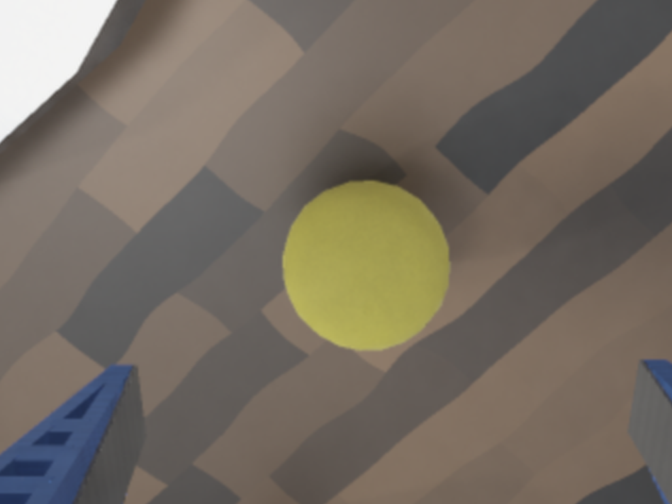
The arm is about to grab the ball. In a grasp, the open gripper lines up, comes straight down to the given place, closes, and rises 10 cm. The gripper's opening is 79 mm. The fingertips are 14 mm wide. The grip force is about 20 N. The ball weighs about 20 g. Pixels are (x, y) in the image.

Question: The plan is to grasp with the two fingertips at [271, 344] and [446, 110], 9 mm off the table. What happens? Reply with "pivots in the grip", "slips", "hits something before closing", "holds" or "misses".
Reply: holds
